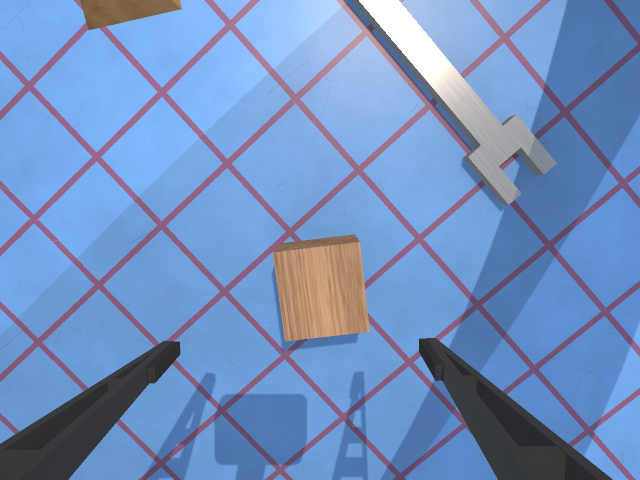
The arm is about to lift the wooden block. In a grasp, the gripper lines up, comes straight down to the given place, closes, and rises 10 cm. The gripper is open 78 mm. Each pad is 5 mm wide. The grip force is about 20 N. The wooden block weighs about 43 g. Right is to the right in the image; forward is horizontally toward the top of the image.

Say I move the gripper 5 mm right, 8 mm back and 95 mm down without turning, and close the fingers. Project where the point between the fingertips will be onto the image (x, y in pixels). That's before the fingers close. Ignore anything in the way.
(319, 295)

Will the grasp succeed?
Yes

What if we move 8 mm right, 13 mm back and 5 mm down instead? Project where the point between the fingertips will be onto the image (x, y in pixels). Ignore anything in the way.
(323, 375)

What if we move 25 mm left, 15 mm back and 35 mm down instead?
(244, 348)

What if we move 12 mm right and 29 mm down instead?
(333, 318)

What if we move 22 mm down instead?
(302, 325)

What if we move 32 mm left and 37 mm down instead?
(228, 312)

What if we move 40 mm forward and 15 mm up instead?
(294, 230)

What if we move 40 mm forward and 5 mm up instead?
(297, 224)
